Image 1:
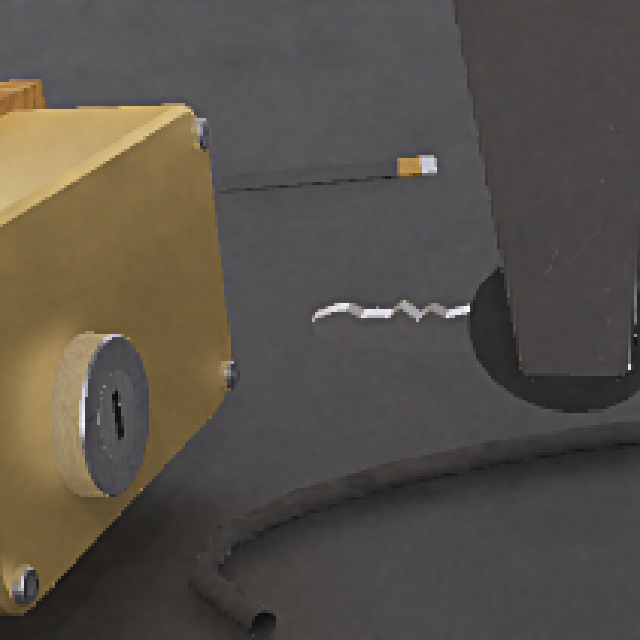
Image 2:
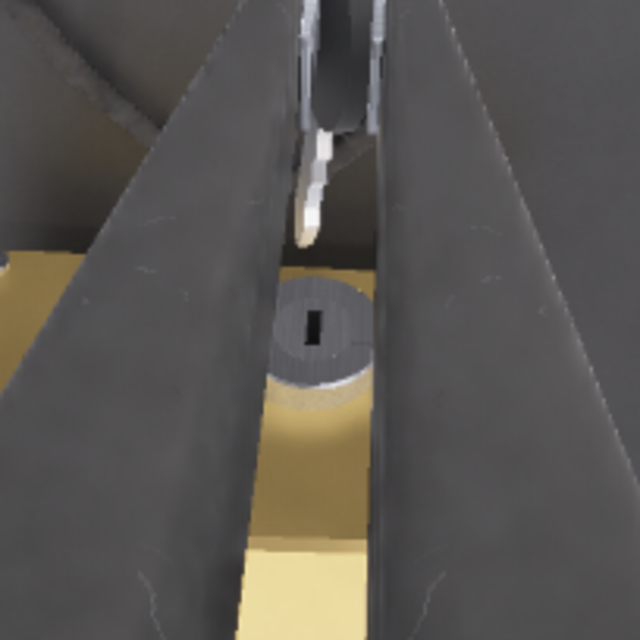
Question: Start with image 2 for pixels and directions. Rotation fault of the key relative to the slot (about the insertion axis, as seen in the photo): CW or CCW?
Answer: CCW

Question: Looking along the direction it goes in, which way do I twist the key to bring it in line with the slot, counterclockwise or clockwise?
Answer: Twist it 16° clockwise.

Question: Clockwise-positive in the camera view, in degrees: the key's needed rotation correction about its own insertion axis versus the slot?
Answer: 16°

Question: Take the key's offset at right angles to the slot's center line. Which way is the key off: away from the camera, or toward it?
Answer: toward

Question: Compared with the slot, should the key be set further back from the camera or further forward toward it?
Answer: Further back

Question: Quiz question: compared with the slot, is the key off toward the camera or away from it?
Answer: Toward it

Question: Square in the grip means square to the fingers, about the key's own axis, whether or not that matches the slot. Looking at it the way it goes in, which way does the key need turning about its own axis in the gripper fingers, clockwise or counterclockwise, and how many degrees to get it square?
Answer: 16° clockwise

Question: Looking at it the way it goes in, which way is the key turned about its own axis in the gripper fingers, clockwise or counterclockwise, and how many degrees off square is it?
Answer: 16° counterclockwise

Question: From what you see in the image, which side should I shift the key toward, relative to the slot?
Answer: The right

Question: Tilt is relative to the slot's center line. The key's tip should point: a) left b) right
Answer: b

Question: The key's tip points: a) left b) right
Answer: a

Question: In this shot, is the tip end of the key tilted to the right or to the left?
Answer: It's tilted to the left.
